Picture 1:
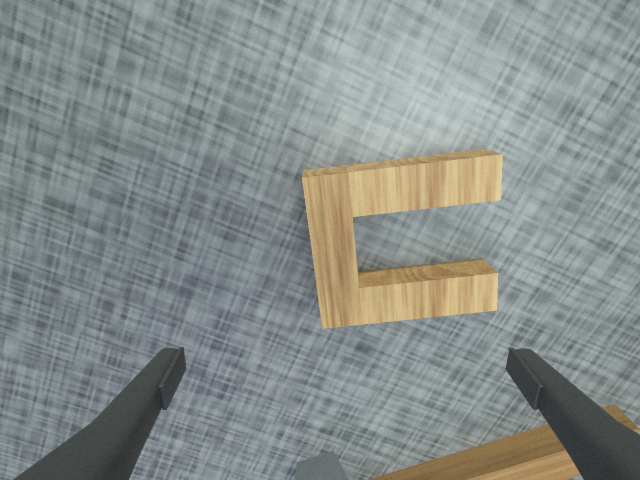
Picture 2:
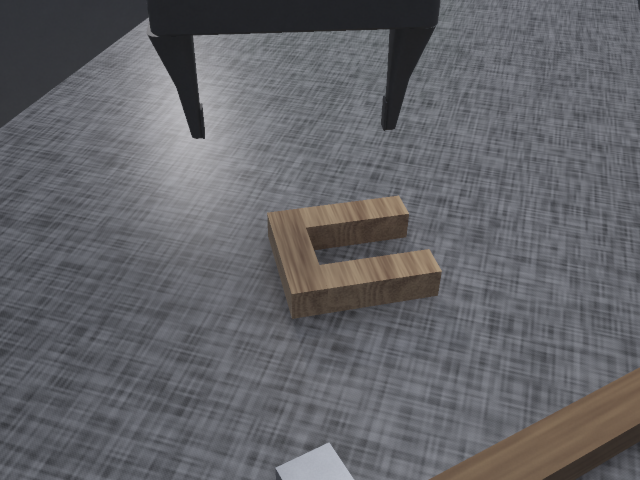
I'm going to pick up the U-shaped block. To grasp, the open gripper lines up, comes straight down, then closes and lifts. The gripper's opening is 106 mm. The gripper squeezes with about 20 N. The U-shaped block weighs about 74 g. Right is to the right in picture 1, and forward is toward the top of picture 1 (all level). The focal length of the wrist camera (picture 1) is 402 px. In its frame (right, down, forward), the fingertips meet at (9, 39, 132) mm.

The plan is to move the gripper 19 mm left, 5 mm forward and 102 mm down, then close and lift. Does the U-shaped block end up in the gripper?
Yes.

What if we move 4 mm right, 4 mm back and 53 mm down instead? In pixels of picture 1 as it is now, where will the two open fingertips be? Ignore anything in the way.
(232, 293) and (463, 293)

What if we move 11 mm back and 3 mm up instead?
(186, 390) and (505, 390)
